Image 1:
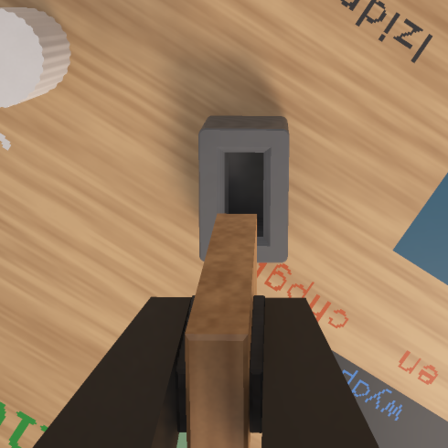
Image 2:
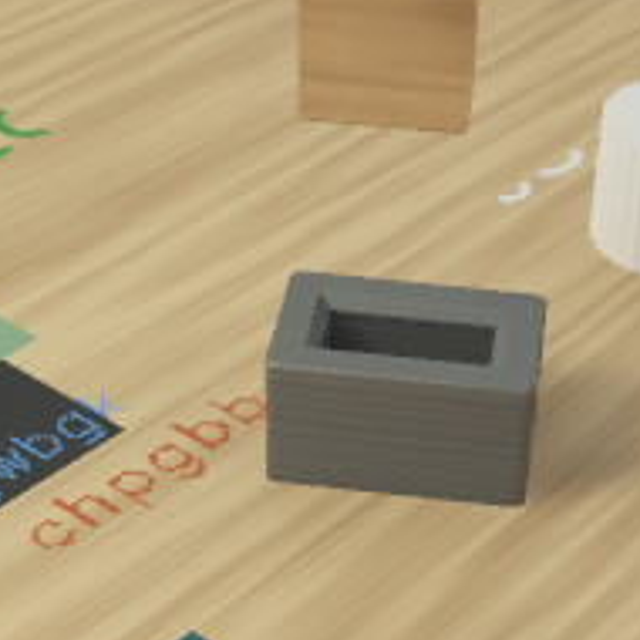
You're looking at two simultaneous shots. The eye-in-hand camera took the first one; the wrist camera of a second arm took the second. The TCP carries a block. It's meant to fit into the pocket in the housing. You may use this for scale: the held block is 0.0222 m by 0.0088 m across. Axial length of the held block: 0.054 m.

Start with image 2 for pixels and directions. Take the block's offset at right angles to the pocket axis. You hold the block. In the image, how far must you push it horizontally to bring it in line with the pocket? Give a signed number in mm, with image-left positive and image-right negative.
-4.5 mm

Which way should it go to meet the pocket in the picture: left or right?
Right
